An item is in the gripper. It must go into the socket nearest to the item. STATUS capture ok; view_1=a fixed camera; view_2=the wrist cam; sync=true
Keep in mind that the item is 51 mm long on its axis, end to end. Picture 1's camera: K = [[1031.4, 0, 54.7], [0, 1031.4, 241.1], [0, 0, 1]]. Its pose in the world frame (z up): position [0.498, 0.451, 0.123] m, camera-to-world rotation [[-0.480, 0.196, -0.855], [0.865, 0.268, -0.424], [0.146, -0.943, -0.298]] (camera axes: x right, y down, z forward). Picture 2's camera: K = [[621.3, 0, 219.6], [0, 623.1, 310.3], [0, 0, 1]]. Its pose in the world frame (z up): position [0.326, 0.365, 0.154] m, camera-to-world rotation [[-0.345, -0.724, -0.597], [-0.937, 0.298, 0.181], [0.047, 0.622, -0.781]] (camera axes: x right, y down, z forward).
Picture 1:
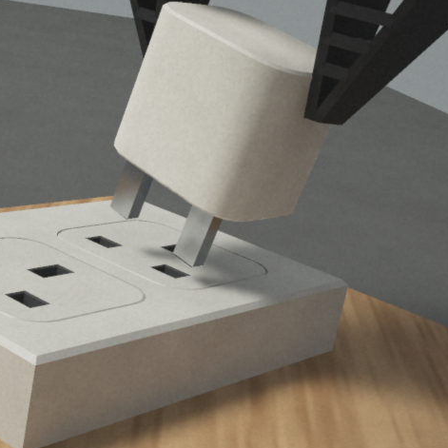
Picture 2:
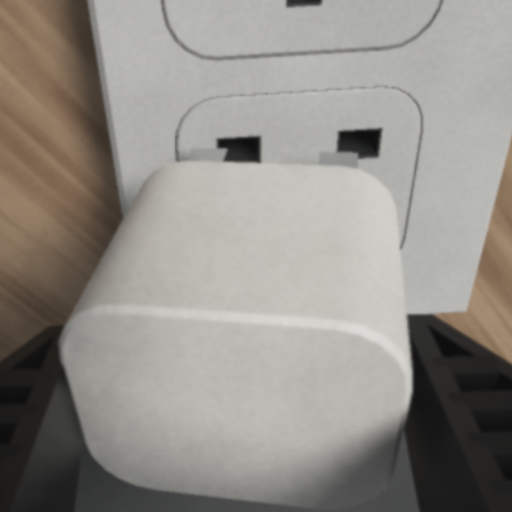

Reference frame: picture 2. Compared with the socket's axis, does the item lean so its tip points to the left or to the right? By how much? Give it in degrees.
12° right
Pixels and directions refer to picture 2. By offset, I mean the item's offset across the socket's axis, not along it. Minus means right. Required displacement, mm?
-5.0 mm
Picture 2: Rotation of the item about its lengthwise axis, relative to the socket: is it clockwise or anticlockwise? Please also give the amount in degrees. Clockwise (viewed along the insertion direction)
0°
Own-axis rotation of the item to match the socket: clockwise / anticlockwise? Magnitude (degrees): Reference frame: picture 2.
0°
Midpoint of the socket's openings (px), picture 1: (161, 251)
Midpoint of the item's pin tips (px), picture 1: (180, 233)
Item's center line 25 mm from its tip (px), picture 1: (217, 140)
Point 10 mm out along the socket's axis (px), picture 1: (168, 213)
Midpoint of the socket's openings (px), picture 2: (297, 194)
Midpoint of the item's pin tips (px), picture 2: (272, 208)
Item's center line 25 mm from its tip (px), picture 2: (255, 291)
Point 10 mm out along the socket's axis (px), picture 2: (305, 221)
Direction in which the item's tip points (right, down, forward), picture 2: [0.17, -0.63, 0.76]
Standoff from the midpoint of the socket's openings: 6.9 mm
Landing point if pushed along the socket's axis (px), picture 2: (268, 190)
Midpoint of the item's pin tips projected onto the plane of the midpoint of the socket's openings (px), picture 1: (174, 259)
